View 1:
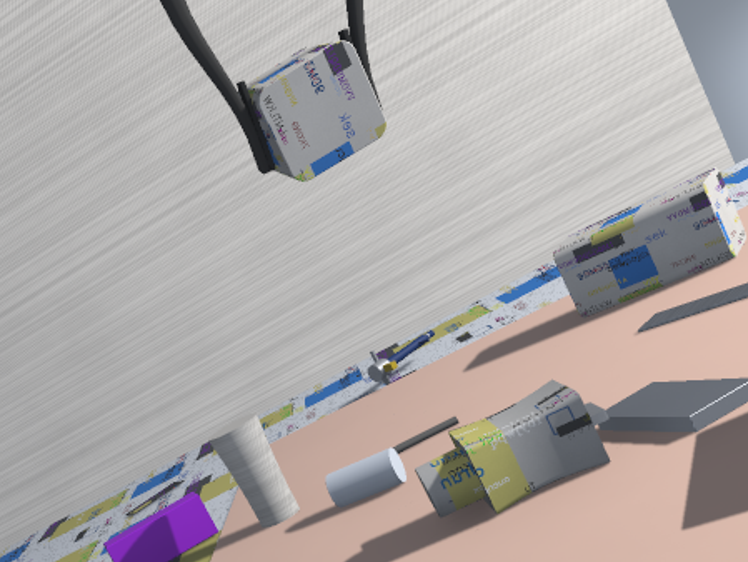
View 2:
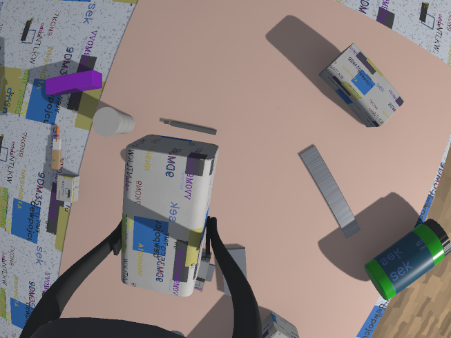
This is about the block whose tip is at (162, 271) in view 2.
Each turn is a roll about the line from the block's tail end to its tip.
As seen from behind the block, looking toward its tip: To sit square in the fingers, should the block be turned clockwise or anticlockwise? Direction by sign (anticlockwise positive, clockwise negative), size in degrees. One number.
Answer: 6
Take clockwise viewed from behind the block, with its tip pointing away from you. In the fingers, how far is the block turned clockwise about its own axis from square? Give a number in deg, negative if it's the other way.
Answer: 6
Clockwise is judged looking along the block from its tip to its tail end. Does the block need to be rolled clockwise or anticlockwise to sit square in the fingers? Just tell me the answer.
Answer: Clockwise
